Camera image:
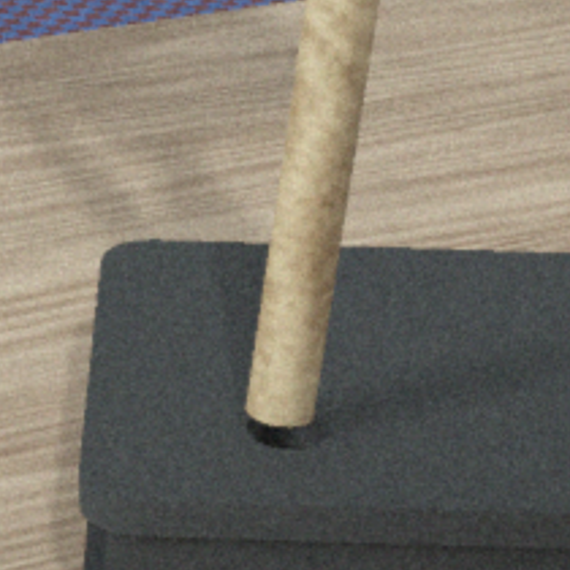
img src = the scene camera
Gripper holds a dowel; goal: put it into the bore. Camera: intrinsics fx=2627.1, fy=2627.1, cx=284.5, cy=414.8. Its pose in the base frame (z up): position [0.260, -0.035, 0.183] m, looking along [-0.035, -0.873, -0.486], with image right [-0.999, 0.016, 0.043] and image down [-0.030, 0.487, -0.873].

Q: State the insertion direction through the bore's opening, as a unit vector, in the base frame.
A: [0.00, 0.00, -1.00]
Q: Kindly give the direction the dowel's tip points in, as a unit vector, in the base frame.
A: [0.10, 0.07, -0.99]
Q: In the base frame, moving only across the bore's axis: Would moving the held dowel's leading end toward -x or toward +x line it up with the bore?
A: -x
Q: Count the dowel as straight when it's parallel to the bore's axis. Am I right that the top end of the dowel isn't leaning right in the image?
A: No
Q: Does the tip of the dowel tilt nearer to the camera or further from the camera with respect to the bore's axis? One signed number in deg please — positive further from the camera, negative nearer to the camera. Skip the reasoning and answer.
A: -4
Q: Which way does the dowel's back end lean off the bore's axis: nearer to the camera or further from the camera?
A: further
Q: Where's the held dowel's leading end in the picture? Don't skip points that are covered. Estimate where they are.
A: (279, 411)
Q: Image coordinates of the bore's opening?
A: (288, 428)
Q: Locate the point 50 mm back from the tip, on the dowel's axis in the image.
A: (340, 13)
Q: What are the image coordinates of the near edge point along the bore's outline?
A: (287, 445)
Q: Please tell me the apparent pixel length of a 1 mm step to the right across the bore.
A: 8.2
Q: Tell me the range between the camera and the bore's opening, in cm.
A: 31.9 cm
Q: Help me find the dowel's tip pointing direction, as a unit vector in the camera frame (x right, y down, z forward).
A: [-0.14, 0.90, 0.42]
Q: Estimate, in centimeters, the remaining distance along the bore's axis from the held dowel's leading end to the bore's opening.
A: 0.3 cm
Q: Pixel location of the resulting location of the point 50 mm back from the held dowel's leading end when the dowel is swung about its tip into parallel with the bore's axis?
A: (298, 20)
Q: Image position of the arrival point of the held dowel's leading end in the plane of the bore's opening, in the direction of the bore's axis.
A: (278, 432)
